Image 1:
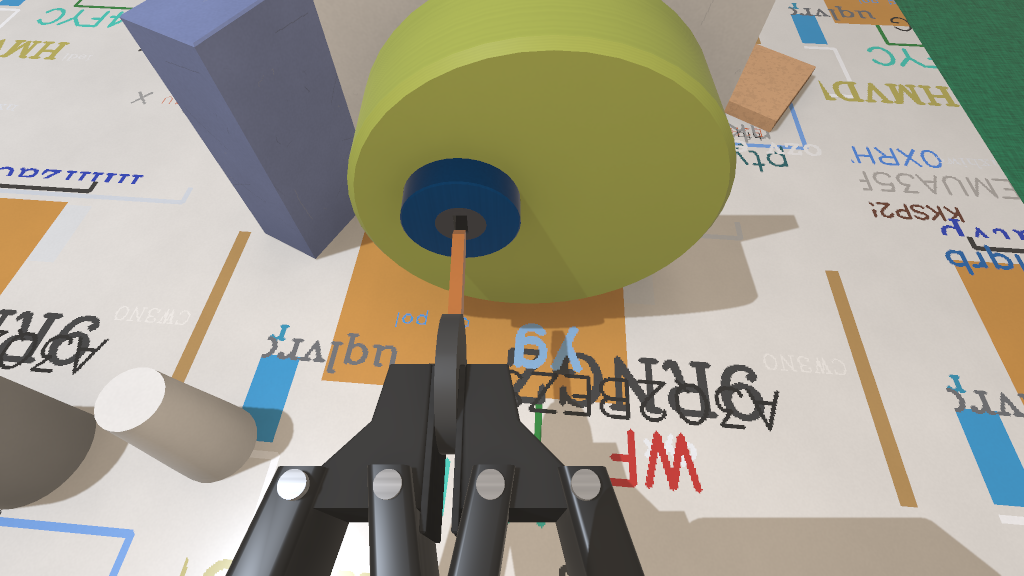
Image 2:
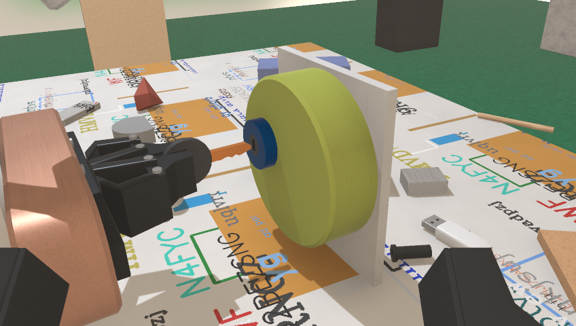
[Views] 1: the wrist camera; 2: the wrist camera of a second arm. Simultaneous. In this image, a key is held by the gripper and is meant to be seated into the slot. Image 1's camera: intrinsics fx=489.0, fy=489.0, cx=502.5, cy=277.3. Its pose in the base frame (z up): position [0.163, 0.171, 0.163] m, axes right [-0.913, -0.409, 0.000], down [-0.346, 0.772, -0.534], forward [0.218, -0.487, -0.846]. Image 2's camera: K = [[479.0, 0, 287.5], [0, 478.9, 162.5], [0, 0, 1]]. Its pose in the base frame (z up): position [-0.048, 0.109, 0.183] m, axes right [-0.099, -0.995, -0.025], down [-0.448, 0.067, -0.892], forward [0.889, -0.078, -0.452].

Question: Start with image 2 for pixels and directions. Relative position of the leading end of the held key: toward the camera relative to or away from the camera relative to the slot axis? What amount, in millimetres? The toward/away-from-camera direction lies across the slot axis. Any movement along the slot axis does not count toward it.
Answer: 0 mm
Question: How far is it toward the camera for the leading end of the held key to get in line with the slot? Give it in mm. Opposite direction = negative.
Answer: 0
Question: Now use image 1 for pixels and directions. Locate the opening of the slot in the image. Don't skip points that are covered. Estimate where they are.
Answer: (460, 224)
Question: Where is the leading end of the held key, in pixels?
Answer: (460, 232)
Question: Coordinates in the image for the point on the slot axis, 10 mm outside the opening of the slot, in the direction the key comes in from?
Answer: (458, 258)
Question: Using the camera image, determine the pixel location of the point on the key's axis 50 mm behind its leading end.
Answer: (449, 443)
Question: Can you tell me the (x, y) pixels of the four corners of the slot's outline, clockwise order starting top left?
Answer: (452, 215), (466, 215), (468, 233), (455, 233)
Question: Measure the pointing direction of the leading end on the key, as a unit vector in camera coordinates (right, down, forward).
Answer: [-0.01, -0.84, 0.54]
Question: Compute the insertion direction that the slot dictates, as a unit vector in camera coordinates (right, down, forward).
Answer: [0.00, -0.85, 0.53]
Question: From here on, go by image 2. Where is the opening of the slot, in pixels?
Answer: (253, 145)
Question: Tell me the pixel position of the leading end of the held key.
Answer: (250, 146)
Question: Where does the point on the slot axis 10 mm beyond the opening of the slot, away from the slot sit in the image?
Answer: (237, 149)
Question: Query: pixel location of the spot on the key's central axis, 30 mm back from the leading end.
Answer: (200, 158)
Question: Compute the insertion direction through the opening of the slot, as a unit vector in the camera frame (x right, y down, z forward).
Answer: [0.87, -0.24, 0.44]
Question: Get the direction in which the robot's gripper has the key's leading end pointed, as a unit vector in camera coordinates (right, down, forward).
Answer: [0.86, -0.24, 0.44]
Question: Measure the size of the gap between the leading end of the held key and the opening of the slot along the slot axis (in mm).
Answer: 2 mm
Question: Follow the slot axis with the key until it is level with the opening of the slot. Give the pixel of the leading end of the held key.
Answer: (253, 145)
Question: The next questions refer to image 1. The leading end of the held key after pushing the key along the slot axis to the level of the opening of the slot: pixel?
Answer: (460, 225)
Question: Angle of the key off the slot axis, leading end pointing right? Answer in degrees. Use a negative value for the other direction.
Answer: 0
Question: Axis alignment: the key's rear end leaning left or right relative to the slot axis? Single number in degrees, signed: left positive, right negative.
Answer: 0
